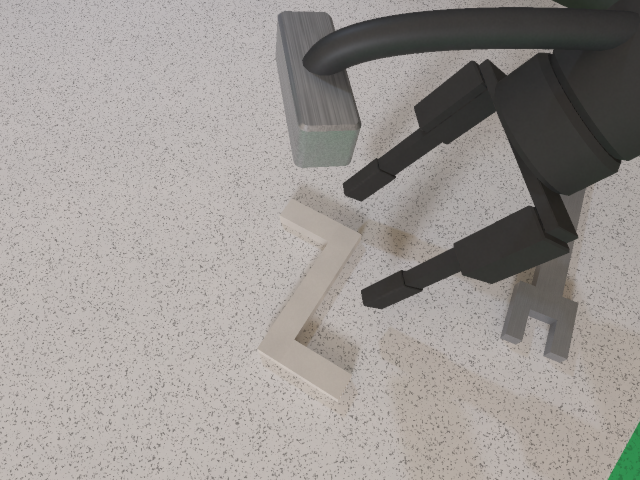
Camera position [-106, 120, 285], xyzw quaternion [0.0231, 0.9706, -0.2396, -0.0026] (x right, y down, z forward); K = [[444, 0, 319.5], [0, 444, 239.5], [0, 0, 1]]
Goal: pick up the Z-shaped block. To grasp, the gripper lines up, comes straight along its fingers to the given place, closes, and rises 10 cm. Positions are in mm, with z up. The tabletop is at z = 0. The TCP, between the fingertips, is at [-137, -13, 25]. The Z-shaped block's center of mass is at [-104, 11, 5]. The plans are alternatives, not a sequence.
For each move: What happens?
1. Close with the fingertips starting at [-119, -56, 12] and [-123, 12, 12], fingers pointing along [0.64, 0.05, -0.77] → It slips out of the fingers as they lift.
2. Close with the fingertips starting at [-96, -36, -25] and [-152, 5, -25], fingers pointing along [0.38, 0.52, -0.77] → A finger hits the table on the way in.
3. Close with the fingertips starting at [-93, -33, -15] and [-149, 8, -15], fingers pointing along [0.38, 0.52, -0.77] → A finger hits the Z-shaped block on the way in.
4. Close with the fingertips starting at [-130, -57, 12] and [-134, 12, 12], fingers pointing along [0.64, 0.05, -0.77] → It slips out of the fingers as they lift.
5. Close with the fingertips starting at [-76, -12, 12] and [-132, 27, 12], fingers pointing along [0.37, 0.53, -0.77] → It's held firmly, and lifts cleanly.
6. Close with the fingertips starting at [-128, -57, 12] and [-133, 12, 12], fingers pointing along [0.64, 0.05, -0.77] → It slips out of the fingers as they lift.
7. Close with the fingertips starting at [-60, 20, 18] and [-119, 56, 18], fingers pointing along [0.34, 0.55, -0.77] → The fingers miss it, and close on air.
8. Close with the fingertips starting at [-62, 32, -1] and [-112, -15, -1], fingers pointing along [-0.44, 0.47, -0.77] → A finger hits the Z-shaped block on the way in.
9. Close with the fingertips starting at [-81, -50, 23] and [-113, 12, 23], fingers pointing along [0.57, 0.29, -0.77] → The fingers miss it, and close on air.
